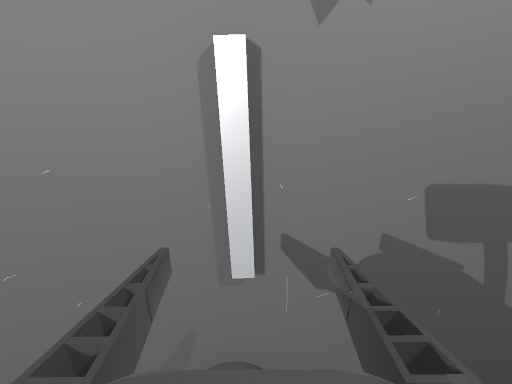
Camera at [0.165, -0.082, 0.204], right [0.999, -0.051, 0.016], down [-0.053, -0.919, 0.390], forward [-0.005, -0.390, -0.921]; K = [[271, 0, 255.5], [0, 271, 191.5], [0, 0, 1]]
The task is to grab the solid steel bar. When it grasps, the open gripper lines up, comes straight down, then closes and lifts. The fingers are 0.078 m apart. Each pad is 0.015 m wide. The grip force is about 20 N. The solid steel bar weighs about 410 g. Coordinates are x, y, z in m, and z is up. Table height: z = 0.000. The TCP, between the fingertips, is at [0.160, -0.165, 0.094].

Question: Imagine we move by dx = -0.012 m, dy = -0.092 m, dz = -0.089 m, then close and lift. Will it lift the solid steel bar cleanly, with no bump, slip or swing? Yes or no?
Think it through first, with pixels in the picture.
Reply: Open fingertips: [200, 282] and [285, 282]
Their height above the table: 0.005 m
Way in: clear.
Between the pads: nothing. They close 0.005 m to the side of it.
Answer: No
